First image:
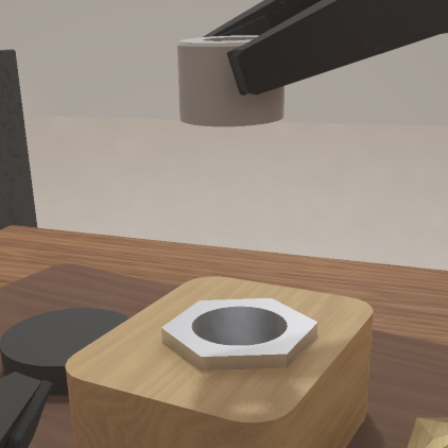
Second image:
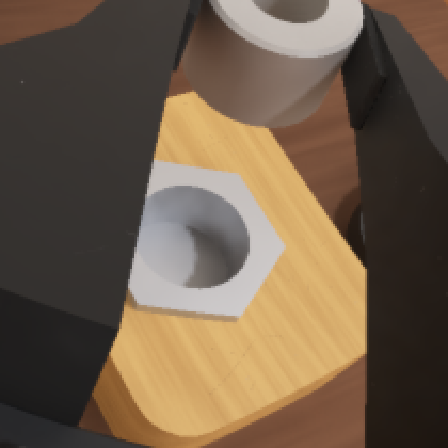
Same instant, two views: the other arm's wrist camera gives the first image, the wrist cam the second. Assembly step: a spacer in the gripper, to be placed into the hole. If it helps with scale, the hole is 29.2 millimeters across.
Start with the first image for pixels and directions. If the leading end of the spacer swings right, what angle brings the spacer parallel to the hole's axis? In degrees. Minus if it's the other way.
0
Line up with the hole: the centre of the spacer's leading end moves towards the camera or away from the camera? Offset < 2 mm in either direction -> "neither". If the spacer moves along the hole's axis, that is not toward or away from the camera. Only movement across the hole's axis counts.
away
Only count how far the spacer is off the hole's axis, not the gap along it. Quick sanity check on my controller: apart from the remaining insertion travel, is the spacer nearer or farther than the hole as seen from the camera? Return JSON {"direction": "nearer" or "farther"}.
{"direction": "nearer"}
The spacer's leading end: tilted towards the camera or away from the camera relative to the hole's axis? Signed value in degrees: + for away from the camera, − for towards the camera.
1
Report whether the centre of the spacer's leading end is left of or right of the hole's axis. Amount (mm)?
1.3 mm left
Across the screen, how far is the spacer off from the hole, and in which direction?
1.3 mm to the left
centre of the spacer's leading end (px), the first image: (231, 117)
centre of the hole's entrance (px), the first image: (239, 324)
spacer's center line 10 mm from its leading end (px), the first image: (231, 78)
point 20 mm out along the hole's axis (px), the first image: (238, 263)
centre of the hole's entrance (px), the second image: (192, 235)
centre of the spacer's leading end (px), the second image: (255, 67)
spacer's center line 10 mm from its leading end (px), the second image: (270, 30)
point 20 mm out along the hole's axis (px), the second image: (212, 197)
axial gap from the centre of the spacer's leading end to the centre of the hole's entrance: 62.5 mm
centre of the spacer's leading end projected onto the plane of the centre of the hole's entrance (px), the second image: (181, 222)
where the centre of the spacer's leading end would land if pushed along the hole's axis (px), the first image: (234, 330)
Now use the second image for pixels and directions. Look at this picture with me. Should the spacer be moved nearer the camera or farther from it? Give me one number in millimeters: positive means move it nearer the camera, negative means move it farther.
+2.2 mm
